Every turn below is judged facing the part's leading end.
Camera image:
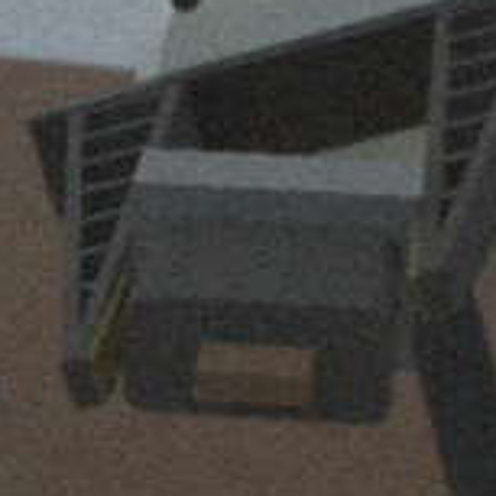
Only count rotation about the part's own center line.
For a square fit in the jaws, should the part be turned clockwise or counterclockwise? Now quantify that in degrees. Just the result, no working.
18.5° counterclockwise
